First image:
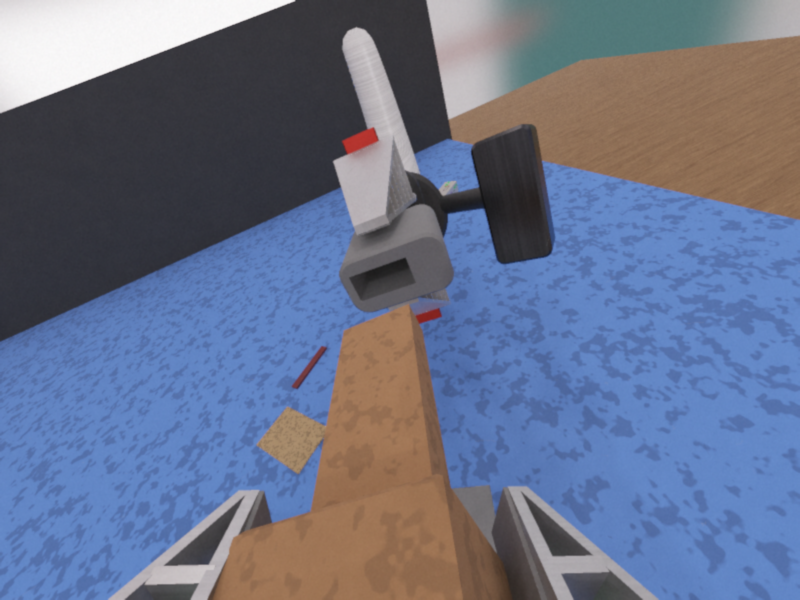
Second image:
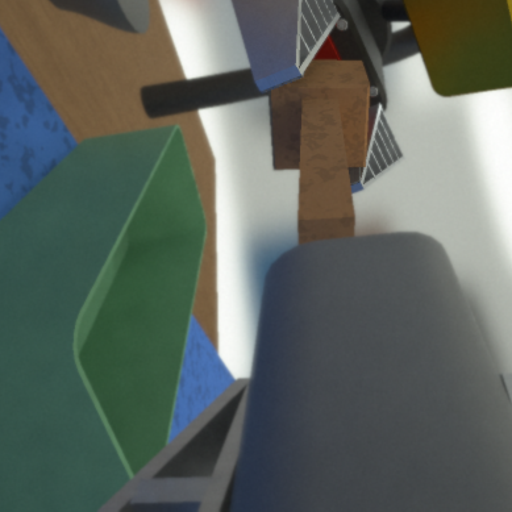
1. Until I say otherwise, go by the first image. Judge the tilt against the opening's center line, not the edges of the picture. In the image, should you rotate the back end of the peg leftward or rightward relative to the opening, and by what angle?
Leftward, 3°
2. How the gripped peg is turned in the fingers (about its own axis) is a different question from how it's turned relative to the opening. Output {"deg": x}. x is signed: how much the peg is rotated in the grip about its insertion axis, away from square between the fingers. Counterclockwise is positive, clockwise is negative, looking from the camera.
{"deg": 26}
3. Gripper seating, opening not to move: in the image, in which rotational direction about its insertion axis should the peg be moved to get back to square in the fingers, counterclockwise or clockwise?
Clockwise
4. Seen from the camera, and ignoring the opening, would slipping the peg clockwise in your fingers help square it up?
Yes
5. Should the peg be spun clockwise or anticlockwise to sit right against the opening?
clockwise
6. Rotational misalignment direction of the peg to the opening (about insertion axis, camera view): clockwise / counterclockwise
counterclockwise
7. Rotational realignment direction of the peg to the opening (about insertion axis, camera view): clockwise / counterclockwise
clockwise
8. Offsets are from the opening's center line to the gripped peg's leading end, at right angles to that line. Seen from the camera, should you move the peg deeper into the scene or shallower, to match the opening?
Shallower
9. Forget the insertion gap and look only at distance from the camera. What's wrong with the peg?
Too far from the camera.
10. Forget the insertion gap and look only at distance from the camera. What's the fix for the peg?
Move it toward the camera.
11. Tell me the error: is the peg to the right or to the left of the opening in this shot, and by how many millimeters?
To the right, 1.9 millimeters
